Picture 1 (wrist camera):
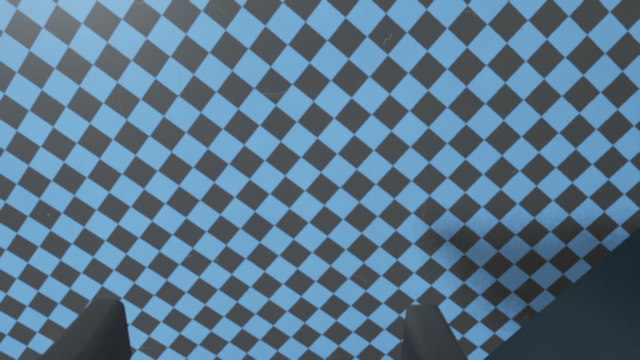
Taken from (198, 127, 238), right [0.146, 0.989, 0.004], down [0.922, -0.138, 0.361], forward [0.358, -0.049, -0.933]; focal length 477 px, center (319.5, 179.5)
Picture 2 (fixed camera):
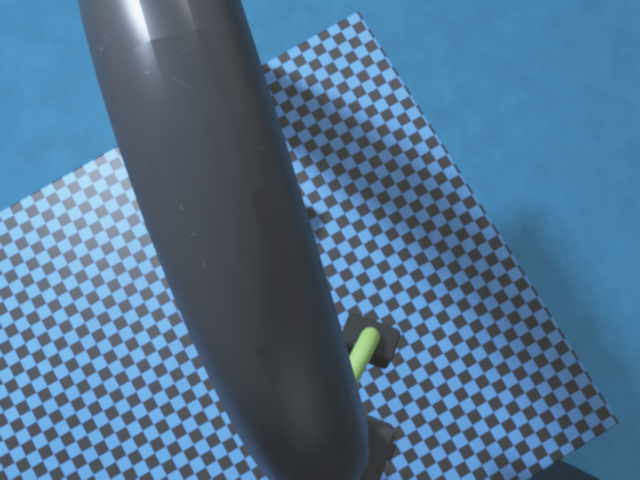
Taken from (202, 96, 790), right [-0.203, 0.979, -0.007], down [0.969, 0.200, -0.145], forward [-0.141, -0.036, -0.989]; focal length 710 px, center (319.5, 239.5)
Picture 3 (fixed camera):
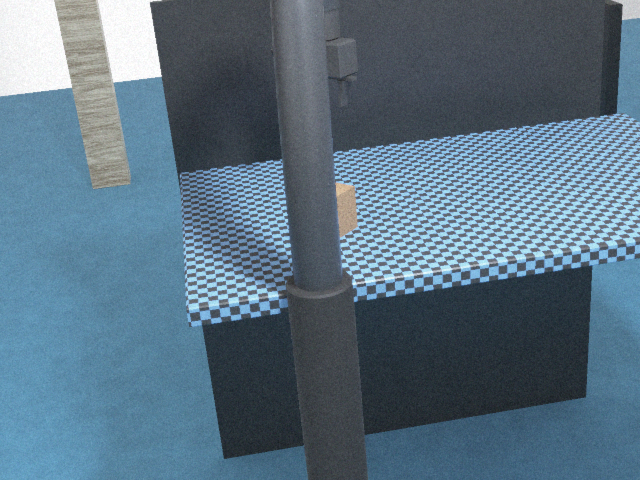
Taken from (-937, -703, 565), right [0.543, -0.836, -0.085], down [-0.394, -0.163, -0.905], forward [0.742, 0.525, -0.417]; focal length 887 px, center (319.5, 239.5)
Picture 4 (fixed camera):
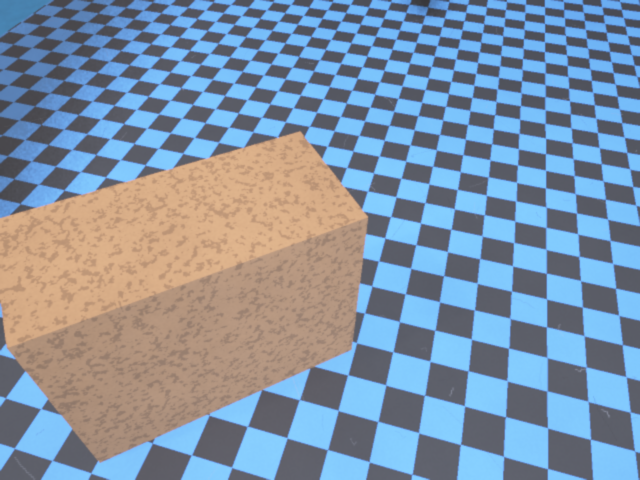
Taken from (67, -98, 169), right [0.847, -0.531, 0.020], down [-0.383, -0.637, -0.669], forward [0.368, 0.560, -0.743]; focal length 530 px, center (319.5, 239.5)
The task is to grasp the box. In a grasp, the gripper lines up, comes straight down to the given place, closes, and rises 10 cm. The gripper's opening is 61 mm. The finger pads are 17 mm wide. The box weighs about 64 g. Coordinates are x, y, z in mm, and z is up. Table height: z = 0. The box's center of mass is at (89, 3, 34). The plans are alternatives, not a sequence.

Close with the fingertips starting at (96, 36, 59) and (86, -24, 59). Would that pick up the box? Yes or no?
Yes

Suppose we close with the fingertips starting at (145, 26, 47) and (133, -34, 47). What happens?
It slips out as the fingers close.

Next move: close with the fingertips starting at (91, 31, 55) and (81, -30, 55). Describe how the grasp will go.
It's held firmly, and lifts cleanly.

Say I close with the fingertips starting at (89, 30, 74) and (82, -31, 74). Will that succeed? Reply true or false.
false

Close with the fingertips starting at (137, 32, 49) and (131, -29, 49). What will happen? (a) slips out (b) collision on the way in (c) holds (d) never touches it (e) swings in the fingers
c
